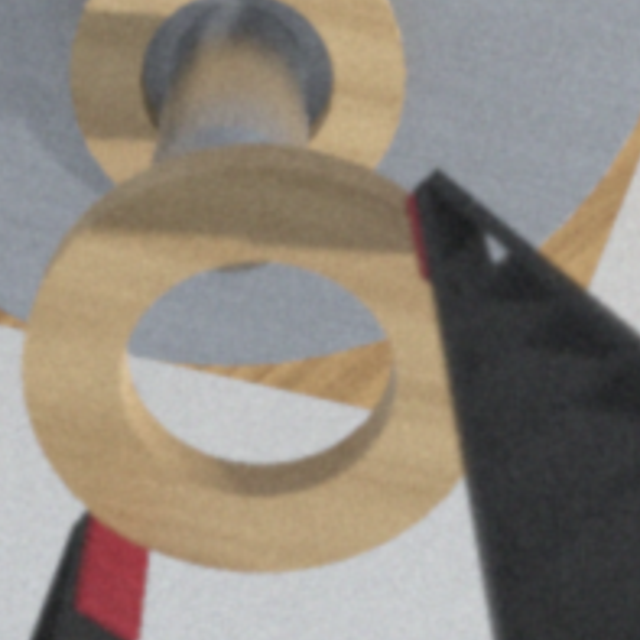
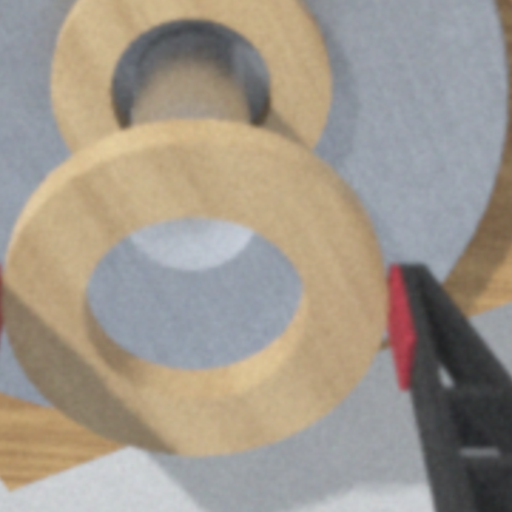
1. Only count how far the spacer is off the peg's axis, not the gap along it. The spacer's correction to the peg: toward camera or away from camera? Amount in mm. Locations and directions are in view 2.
Away from camera, 5.6 mm.
